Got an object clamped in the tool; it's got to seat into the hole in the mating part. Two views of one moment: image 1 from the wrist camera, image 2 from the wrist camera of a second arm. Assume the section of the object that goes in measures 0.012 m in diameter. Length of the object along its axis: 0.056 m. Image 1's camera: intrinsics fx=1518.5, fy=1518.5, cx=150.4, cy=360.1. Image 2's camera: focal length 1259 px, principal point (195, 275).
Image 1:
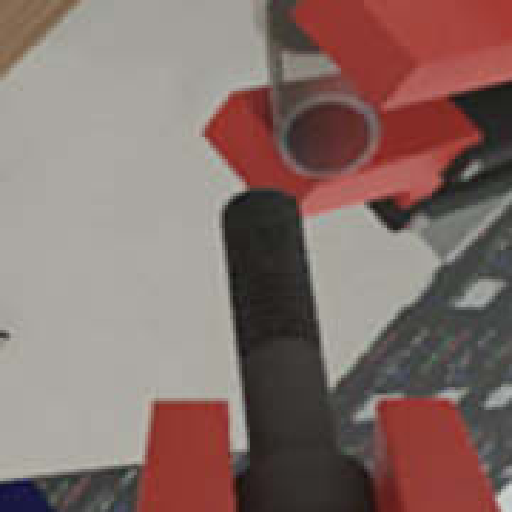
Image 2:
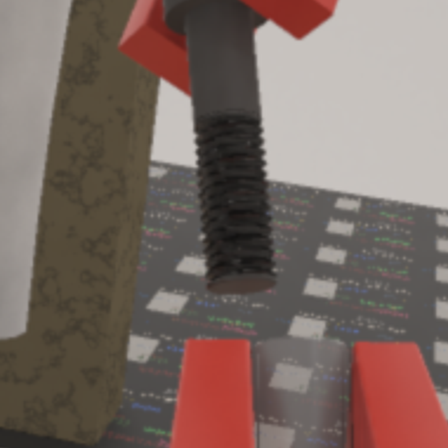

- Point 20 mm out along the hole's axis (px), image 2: (299, 229)
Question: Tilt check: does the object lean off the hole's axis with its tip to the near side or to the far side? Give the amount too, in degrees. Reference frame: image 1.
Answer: 9 degrees to the near side
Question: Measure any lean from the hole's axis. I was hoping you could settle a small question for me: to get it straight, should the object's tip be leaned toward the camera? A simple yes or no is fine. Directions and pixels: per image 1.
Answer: No
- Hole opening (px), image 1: (328, 138)
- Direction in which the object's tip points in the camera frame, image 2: [0.08, 0.97, -0.23]
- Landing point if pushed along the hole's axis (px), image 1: (255, 159)
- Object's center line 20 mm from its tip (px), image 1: (275, 320)
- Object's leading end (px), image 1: (259, 212)
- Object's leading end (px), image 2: (241, 287)
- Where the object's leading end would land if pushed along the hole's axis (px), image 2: (241, 362)
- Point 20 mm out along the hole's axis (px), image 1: (340, 223)
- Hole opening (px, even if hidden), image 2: (300, 350)
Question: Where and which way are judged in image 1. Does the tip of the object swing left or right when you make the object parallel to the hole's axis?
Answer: Right
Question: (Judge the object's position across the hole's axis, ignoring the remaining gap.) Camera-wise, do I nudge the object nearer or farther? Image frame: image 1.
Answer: nearer
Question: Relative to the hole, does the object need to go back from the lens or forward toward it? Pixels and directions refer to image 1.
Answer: Forward toward the lens, 2.1 mm.
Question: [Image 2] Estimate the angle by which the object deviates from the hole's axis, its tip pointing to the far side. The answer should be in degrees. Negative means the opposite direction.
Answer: +8
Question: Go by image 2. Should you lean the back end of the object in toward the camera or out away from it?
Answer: away
